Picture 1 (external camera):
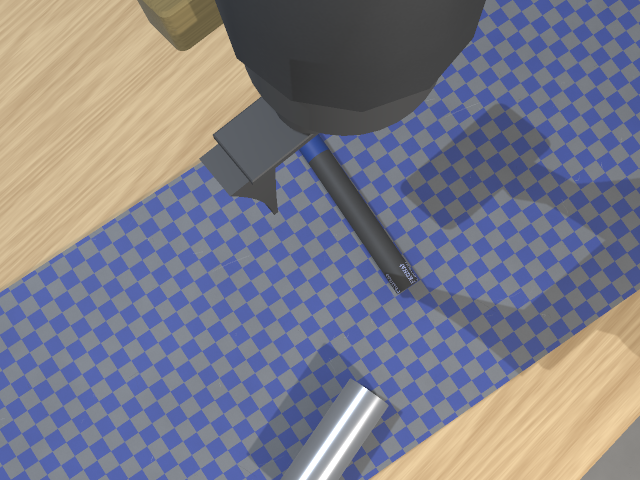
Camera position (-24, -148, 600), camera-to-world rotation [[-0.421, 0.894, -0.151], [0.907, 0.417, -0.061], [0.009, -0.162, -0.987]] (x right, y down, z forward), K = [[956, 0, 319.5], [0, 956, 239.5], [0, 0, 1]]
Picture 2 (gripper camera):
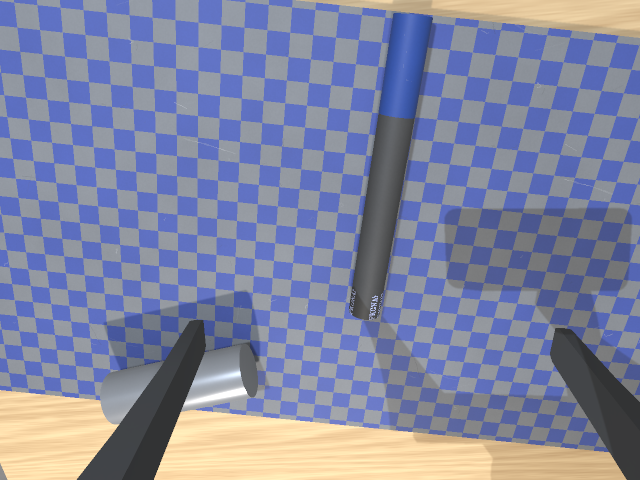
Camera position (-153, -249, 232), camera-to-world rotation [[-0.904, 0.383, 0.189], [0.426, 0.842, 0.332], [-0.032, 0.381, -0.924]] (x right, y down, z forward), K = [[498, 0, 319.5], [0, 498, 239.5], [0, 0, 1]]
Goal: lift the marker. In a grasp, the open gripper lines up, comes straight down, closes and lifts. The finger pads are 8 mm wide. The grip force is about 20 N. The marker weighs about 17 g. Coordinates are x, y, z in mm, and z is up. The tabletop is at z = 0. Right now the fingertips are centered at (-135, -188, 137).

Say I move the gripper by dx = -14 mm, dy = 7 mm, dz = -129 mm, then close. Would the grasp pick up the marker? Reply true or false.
true

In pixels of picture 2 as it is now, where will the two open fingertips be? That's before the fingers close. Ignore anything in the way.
(306, 179) and (474, 182)

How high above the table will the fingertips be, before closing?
8 mm
